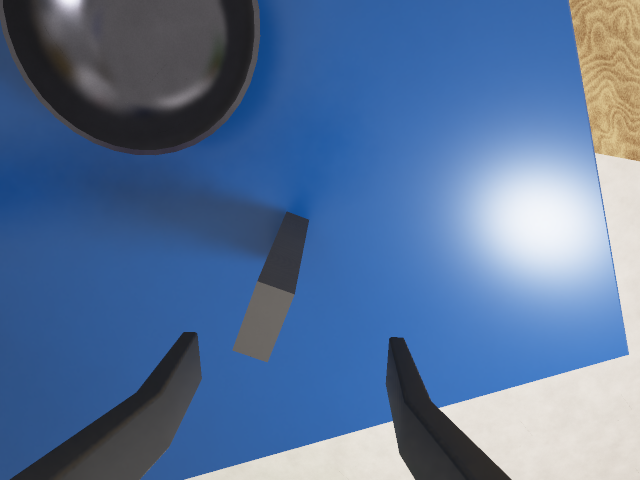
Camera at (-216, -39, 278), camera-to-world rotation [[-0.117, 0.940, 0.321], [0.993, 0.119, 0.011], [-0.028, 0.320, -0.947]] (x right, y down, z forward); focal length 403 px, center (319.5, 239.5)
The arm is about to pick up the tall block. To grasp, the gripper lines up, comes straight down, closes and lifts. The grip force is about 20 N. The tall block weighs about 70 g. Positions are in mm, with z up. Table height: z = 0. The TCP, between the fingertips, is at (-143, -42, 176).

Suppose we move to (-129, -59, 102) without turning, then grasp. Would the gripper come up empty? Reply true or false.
false

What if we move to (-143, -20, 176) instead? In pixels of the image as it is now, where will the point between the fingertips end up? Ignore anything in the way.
(367, 368)
